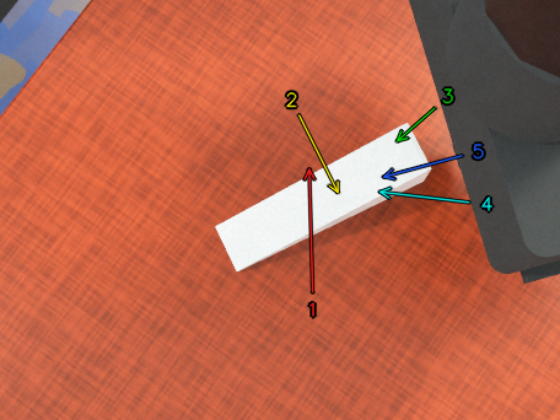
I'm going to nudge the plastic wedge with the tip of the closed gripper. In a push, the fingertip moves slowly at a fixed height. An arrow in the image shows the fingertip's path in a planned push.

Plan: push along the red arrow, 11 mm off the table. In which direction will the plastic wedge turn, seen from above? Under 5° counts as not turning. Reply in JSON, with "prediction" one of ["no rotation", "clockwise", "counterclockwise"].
{"prediction": "clockwise"}
